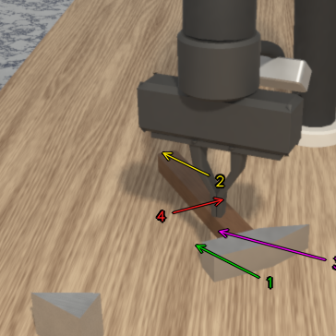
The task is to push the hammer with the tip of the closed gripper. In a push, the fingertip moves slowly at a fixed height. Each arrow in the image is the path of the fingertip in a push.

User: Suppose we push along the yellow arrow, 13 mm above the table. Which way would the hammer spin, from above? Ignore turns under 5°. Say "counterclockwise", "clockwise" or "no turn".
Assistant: no turn
